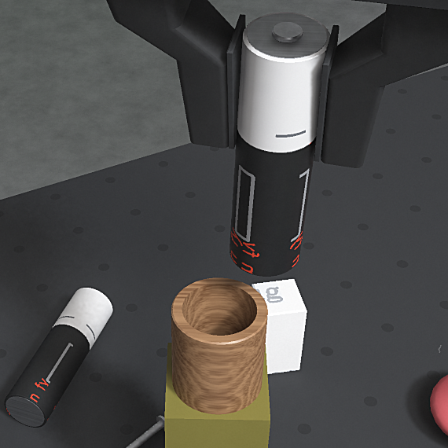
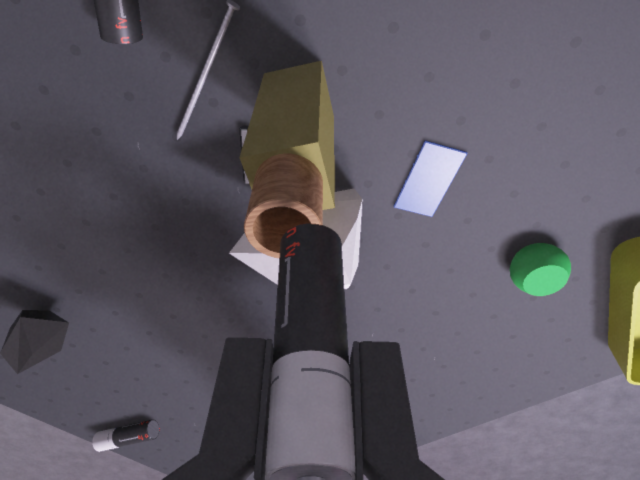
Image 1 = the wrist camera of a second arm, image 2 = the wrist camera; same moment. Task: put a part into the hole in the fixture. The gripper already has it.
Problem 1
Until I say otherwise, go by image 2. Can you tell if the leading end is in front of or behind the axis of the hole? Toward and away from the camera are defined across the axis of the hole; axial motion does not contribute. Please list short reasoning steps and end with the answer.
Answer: Image 2: leading end at (310, 244), hole at (283, 231)
Image 1: leading end at (264, 251), hole at (219, 308)
Let g be the gap along the axis, d the offset away from image 2's camera, and s the offset to the right in image 2
s ≈ 9.1 mm
In image 2 it looks 3.0 mm out along the axis: 0.63 g + 0.77 d - 0.04 s = 3.0
In image 1 it looks 15.3 mm out along the axis: 0.72 g - 0.66 d - 0.2 s = 15.3
Solving: g = 15.9 mm, d = -8.6 mm
Answer: In front

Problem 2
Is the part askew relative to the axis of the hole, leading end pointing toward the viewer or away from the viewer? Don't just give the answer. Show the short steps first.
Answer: Leading end at (310, 244)
50 mm back along its center line: (310, 407)
If it were straight, that would be at (303, 396)
The difference has a component of 11.6 px away from the viewer
At about 2.49 px/mm, that's 11.6 / 2.49 = 4.7 mm
Its rear end leans asin(4.7 / 50) = 5° that way, so its leading end points toward the viewer
Answer: Toward

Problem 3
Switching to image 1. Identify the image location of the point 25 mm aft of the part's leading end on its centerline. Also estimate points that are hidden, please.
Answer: (271, 179)

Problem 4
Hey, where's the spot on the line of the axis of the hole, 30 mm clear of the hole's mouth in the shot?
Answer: (222, 221)

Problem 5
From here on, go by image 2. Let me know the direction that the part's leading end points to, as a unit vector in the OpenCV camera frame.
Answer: [-0.01, -0.72, 0.70]

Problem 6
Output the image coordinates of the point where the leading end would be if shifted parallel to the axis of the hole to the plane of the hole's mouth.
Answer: (312, 212)

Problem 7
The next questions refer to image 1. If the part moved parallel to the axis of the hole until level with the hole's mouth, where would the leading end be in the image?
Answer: (261, 296)
